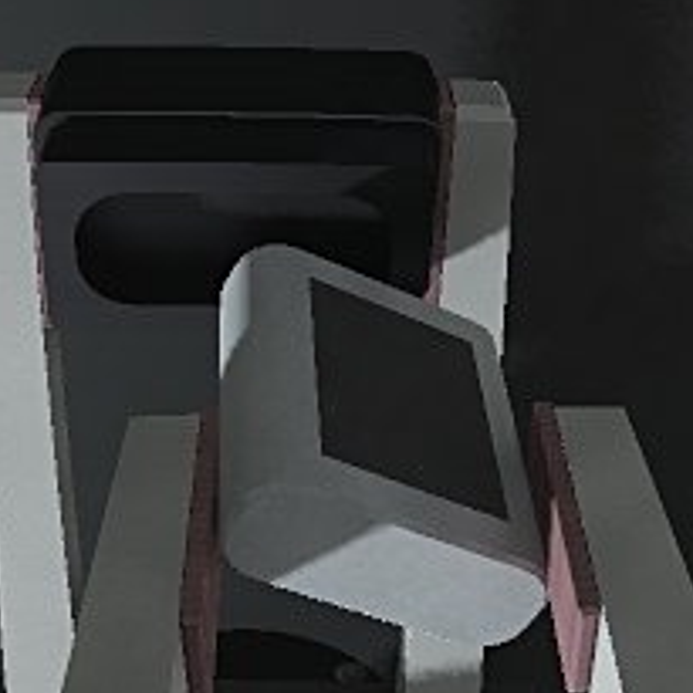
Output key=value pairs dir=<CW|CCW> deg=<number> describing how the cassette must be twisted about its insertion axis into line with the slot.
dir=CCW deg=26
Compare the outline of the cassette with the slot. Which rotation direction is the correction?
Counterclockwise
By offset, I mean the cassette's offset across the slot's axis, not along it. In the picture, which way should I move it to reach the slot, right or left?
left
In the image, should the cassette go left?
Yes
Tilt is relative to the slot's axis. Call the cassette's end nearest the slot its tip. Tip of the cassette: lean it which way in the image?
Right
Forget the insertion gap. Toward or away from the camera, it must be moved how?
Toward the camera
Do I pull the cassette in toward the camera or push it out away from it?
Pull it in toward the camera, 8.3 mm.
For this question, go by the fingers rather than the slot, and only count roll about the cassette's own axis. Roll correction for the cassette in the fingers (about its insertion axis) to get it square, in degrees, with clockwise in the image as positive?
-29°
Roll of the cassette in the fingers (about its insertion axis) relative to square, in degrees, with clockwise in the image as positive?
29°
